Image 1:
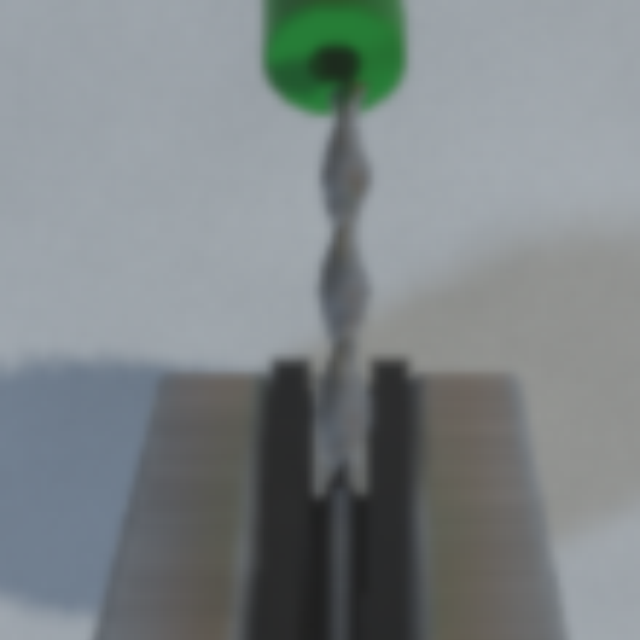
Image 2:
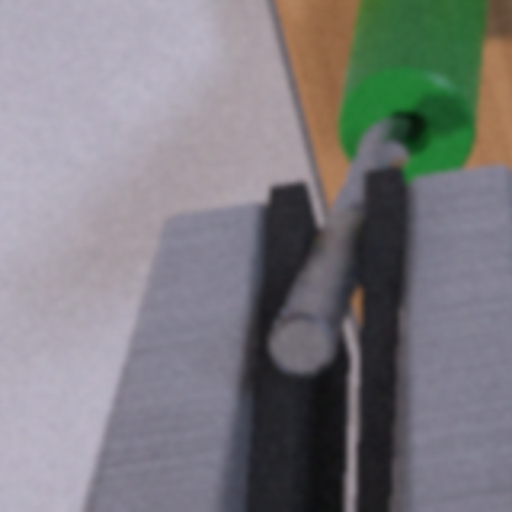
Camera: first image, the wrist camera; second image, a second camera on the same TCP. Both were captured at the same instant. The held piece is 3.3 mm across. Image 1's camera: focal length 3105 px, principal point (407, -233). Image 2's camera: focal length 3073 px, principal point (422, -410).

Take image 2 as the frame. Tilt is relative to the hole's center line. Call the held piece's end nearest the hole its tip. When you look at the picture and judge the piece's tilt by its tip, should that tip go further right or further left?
The tip should go further left.
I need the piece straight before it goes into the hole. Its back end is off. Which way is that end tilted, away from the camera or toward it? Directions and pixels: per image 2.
Toward the camera.
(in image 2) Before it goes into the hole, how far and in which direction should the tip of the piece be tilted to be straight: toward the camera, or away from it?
16° toward the camera
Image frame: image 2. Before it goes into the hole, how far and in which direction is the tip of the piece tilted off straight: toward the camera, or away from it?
16° away from the camera
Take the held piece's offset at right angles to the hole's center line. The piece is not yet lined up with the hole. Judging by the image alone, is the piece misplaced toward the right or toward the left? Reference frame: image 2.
Toward the left
